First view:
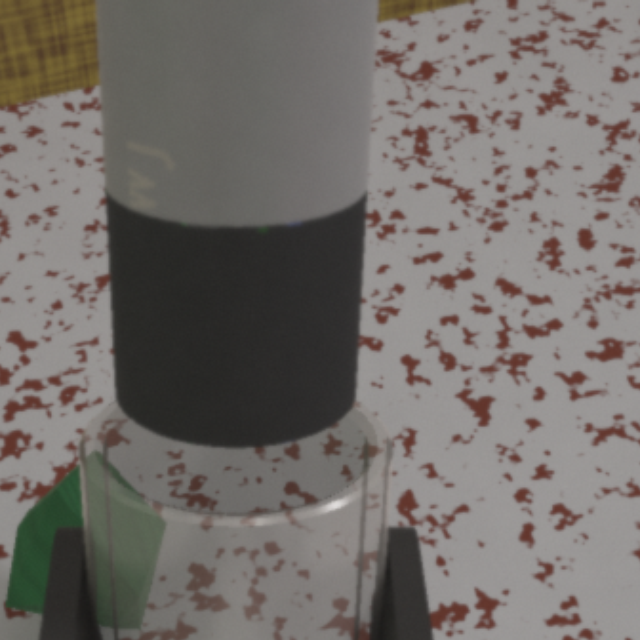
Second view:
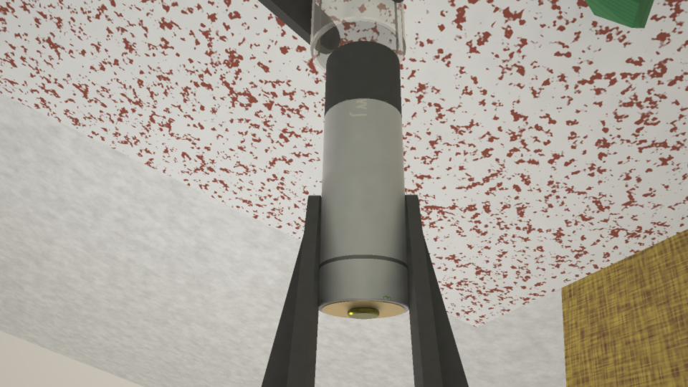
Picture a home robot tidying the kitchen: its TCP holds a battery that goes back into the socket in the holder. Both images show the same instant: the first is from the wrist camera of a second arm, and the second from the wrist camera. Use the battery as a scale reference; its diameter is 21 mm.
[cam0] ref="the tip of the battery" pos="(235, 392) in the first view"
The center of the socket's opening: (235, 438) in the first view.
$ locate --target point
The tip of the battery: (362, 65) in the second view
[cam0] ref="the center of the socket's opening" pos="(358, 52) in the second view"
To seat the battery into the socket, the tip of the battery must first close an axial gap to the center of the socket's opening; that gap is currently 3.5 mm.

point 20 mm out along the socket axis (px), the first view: (235, 217)
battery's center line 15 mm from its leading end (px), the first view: (236, 227)
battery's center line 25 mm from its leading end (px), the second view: (363, 140)
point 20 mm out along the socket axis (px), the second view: (358, 110)
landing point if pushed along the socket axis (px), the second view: (362, 55)
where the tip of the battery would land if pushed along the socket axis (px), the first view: (235, 428)

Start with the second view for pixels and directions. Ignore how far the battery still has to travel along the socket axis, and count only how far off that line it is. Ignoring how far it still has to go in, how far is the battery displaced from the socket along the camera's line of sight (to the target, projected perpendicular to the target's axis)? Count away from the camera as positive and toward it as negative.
+1.4 mm

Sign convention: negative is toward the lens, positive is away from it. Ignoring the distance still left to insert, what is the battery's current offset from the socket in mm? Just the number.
1.4

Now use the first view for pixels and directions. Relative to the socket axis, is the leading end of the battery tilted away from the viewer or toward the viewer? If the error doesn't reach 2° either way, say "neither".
neither

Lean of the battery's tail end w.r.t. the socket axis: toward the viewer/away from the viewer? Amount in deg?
0.2° toward
